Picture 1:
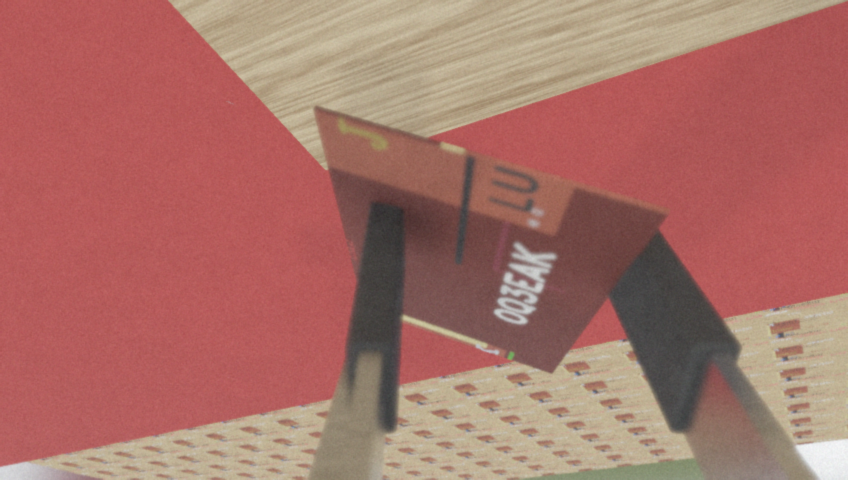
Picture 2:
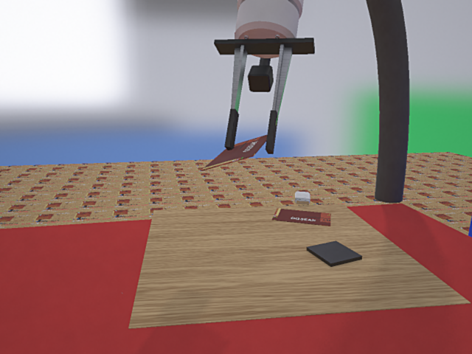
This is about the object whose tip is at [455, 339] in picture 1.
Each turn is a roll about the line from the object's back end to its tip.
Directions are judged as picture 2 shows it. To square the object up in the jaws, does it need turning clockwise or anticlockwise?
clockwise
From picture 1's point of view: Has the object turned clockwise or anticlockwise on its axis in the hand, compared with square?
clockwise
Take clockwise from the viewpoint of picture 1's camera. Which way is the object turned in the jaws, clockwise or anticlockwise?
clockwise
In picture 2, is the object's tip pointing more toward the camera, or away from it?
toward
